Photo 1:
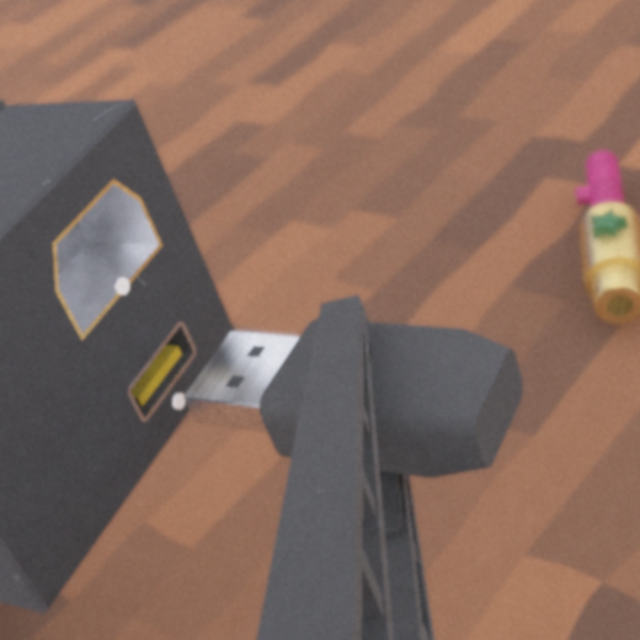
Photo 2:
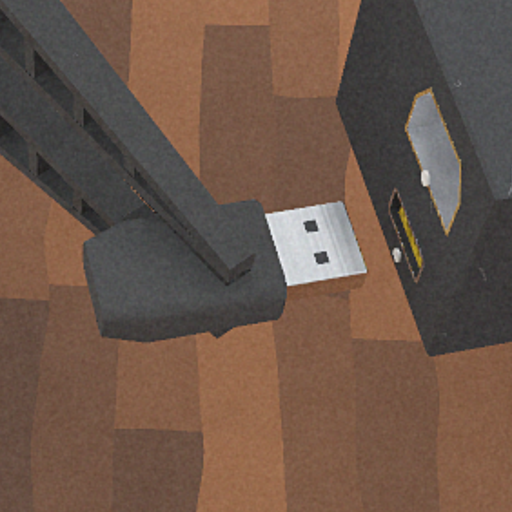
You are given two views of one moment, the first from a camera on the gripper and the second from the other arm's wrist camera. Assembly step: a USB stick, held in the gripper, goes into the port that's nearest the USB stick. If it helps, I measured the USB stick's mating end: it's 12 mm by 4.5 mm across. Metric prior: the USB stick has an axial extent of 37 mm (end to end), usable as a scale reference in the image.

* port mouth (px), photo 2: [405, 235]
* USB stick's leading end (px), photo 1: [212, 376]
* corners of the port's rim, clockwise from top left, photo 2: [396, 189], [423, 262], [415, 280], [389, 209]
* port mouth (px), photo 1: [162, 370]
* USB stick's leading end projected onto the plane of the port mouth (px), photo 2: [405, 235]
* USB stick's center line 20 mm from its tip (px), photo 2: [213, 268]
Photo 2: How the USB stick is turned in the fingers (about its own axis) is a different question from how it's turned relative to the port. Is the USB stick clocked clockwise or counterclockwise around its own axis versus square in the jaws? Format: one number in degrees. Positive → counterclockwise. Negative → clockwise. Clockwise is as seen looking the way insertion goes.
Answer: 0
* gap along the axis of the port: 7.7 mm
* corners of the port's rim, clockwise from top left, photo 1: [180, 324], [194, 352], [144, 419], [129, 390]
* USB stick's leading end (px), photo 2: [353, 244]
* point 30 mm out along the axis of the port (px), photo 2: [197, 271]
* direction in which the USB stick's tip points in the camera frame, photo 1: [-0.86, -0.04, 0.51]
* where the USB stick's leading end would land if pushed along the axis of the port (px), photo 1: [162, 370]
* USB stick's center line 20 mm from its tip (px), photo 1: [357, 391]
